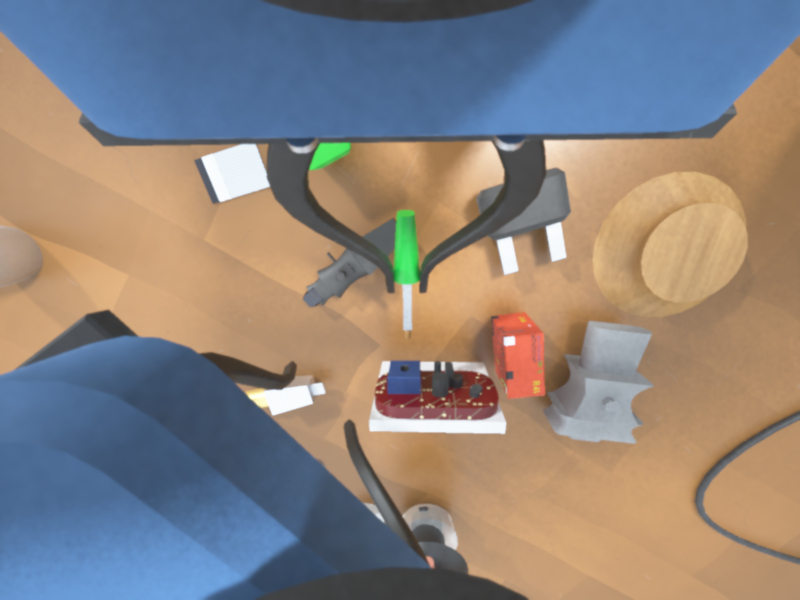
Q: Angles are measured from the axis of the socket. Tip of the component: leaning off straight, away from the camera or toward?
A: Away
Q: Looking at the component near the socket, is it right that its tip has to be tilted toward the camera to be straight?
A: Yes
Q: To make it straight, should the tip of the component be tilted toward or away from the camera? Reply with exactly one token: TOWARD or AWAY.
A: TOWARD
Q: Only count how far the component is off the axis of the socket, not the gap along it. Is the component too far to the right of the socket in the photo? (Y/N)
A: Y
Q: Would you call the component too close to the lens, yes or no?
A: No
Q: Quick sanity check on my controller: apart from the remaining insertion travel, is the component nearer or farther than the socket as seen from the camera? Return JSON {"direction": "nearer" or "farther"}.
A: {"direction": "farther"}
